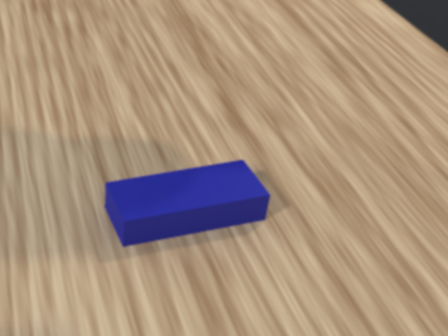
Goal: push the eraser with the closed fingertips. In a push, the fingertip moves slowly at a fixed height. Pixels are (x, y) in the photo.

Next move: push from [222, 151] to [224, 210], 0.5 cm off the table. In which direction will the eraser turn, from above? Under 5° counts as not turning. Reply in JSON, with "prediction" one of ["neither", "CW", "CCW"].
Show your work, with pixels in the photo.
In the photo, it goes mostly down.
The center of mass is at [185, 201].
The push's line passes right of the center of mass.
Pushing down, right of the center of mass, turns it clockwise.
Answer: {"prediction": "CW"}
